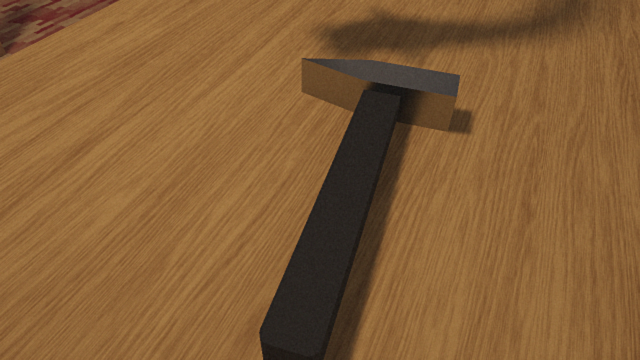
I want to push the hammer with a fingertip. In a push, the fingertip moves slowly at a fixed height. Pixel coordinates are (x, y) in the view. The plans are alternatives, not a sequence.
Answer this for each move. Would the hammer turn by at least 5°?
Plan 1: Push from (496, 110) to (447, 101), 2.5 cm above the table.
No.
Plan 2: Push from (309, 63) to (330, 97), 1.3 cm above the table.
Yes.
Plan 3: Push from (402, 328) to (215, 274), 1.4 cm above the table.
Yes.
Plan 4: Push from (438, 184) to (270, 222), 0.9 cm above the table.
Yes.
